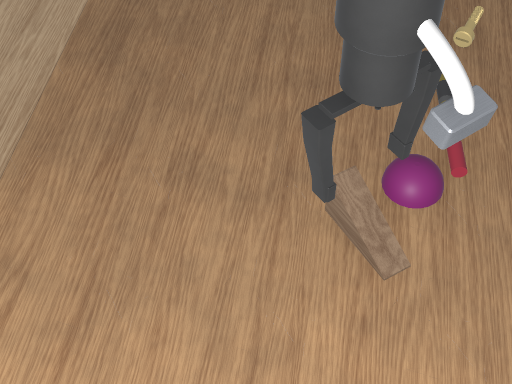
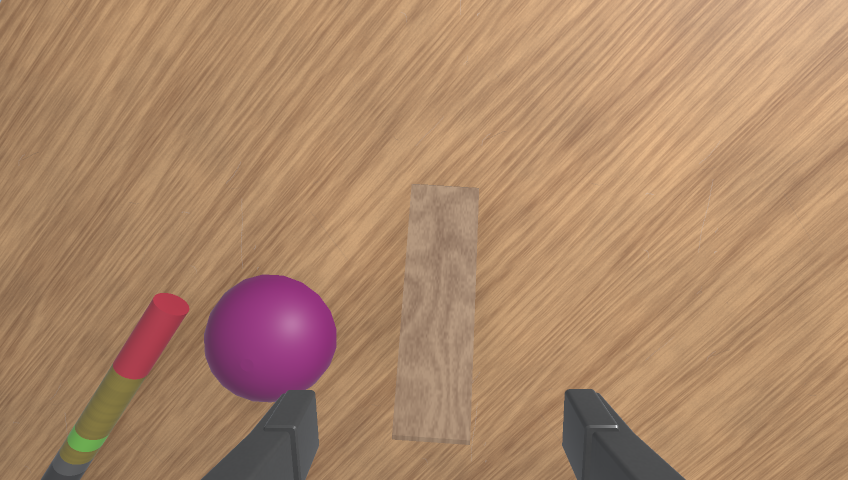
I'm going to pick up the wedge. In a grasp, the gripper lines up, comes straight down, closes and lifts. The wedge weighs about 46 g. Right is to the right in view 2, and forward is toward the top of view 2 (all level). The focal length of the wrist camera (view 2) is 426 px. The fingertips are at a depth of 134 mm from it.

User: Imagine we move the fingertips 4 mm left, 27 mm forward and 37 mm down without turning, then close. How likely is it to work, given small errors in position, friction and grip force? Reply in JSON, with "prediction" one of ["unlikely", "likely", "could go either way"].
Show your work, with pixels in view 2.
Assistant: Open fingertips: (330, 298) and (529, 297)
Their height above the table: 39 mm
Way in: clear.
Between the pads: nothing. They close 12 mm short of it.
Answer: {"prediction": "unlikely"}

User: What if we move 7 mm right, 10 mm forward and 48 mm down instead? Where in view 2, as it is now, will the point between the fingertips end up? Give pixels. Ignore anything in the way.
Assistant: (454, 328)

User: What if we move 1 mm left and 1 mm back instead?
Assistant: (434, 422)

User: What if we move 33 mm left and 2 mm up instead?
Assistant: (332, 421)

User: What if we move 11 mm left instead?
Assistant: (404, 418)
